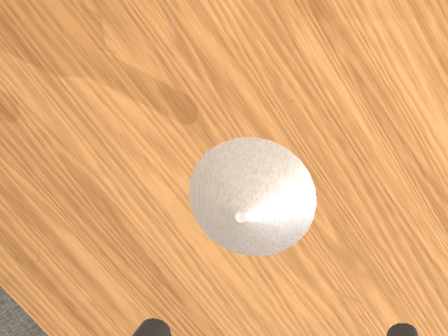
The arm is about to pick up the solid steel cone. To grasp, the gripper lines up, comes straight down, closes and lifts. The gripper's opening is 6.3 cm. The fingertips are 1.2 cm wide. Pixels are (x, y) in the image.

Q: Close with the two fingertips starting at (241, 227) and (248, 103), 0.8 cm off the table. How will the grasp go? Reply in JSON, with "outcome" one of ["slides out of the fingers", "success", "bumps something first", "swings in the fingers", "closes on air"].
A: {"outcome": "bumps something first"}
